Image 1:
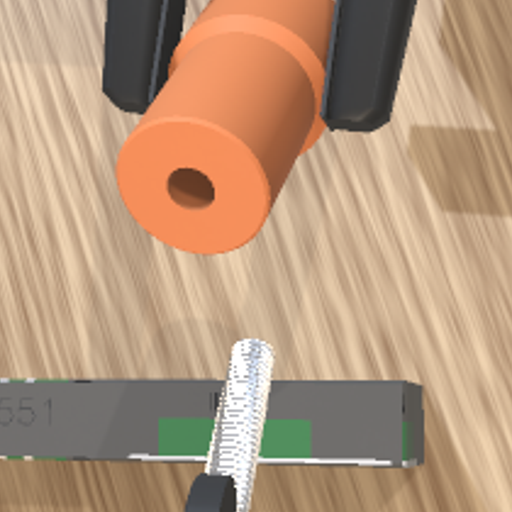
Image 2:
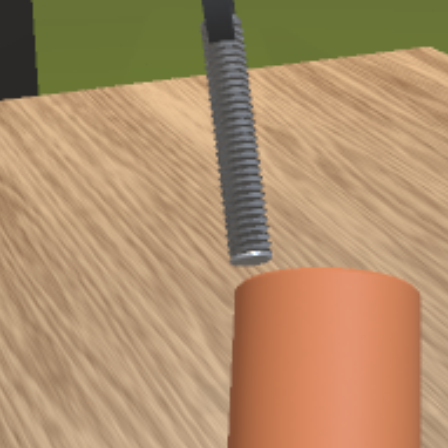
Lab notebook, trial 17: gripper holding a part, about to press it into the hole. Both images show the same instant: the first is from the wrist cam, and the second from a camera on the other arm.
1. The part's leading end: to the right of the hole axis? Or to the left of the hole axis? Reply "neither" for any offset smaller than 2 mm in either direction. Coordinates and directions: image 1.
Right

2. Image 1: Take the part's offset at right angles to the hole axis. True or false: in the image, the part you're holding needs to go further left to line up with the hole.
True

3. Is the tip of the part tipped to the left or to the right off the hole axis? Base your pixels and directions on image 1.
Left

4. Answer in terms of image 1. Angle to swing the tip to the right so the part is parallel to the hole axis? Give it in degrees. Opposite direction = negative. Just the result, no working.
7

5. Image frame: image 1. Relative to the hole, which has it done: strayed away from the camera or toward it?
away

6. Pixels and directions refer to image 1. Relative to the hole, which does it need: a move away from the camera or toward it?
toward

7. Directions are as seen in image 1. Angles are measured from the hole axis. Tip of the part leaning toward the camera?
No

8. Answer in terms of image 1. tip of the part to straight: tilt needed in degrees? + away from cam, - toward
-6°
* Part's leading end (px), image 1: [253, 354]
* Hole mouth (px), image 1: [190, 189]
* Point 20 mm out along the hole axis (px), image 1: [128, 295]
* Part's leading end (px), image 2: [251, 261]
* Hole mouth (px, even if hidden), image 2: [327, 291]
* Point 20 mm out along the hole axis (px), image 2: [332, 101]
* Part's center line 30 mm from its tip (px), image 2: [219, 14]
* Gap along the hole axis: 7.5 mm
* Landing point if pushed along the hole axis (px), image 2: [248, 327]
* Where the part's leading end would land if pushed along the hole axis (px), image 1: [270, 314]
